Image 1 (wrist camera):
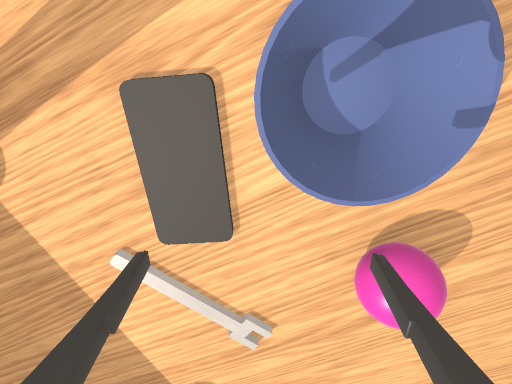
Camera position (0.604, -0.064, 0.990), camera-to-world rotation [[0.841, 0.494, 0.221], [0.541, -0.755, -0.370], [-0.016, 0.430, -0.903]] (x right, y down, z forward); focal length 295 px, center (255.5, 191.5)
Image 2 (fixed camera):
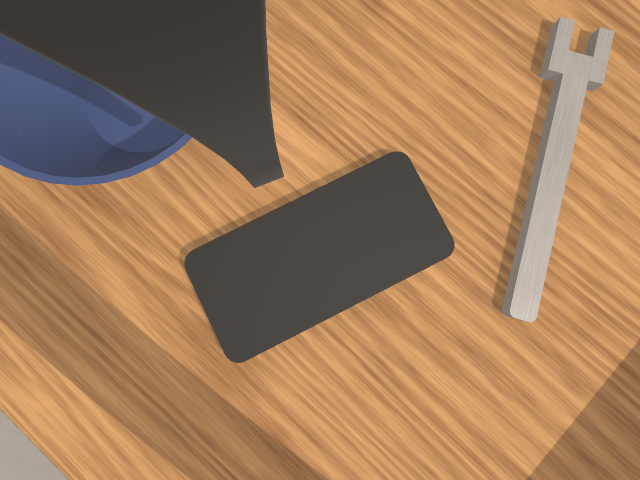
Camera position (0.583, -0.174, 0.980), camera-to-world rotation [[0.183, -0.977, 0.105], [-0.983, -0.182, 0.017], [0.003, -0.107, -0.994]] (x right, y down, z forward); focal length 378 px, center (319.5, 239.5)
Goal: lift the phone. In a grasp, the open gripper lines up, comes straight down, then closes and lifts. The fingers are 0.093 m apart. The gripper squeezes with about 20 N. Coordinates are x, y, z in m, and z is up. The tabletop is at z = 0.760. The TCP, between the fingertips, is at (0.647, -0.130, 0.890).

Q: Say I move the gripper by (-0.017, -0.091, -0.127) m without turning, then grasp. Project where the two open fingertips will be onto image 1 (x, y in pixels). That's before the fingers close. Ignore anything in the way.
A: (139, 228) and (241, 229)

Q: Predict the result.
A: It's held firmly, and lifts cleanly.

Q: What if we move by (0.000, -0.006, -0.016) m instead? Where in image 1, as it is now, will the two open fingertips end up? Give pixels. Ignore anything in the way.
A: (155, 245) and (351, 247)

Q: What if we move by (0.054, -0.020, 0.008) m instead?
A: (234, 348) and (436, 351)

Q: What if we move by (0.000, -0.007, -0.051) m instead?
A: (174, 210) and (333, 212)

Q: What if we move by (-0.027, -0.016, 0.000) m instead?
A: (74, 254) and (294, 256)
